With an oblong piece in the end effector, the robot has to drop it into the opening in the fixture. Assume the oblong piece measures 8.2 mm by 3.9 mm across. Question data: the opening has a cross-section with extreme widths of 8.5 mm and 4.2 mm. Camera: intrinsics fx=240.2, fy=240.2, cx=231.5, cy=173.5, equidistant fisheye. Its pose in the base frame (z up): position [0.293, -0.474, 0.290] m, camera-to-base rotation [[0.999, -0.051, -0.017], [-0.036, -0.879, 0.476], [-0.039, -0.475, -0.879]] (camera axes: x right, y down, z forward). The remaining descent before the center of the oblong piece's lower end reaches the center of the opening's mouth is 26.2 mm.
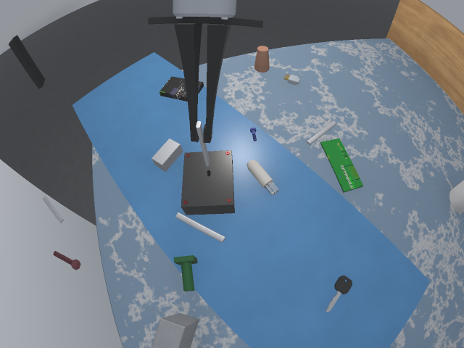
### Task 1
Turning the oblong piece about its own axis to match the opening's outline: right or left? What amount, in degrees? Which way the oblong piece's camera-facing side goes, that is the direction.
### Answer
Can't tell exactly from this view: probably between 29.0° left and 13.0° right. I'd look again from closer, or from another side.

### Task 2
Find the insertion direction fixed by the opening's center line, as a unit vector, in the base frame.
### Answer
[0.00, 0.00, -1.00]

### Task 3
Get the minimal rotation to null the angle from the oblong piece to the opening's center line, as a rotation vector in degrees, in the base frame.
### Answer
[0, 0, 0]

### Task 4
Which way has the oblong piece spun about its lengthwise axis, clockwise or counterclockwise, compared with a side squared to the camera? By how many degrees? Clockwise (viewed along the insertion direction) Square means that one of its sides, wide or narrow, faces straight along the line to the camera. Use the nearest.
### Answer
Can't tell exactly from this view: somewhere between 52.0° clockwise and 11.0° clockwise. A closer look or another angle would help.

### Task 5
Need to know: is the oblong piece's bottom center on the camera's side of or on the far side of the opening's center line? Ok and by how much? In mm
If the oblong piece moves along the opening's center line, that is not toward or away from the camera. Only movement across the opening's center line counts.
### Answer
Camera's side, 1.8 mm

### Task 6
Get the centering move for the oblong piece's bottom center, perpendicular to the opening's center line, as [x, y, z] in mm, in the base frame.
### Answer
[-2.4, 1.3, 0.0]

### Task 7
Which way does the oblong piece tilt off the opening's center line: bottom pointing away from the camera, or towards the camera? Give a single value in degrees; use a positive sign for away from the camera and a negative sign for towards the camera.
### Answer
0.0
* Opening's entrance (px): x=208, y=173
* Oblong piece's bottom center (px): x=207, y=163
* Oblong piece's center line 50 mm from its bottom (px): x=201, y=136
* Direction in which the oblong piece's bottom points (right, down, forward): [0.04, 0.47, 0.88]
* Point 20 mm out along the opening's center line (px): x=206, y=165
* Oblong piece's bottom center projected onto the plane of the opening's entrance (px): x=210, y=174
